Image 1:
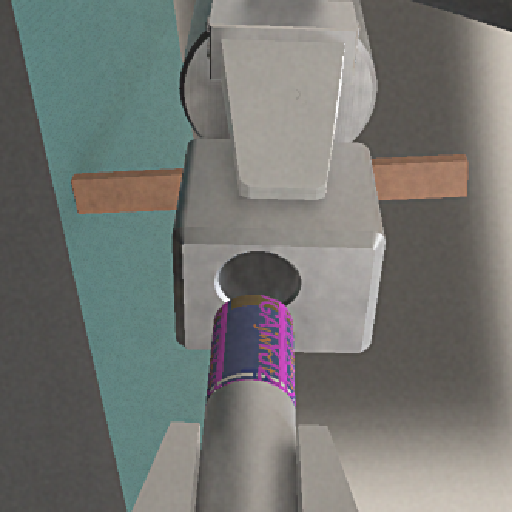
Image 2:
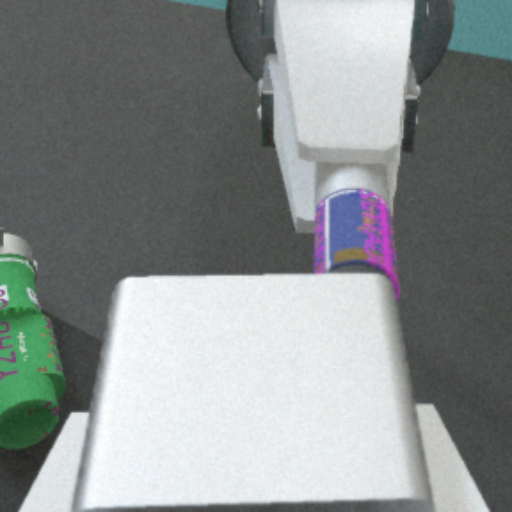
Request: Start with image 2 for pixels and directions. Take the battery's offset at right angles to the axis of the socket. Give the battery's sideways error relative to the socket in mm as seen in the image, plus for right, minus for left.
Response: +11.7 mm

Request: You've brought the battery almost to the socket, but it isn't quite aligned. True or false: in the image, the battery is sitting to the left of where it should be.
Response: False

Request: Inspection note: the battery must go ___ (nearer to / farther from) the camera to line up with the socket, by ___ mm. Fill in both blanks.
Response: Nearer to, 1.9 mm

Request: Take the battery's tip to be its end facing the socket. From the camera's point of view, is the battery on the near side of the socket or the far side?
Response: The far side.

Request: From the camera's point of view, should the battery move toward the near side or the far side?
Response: Toward the near side.

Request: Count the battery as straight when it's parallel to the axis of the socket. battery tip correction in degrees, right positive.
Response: 3.9

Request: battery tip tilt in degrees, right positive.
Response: -3.9

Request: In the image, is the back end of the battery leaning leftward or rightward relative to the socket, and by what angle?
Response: Rightward, 3.9°
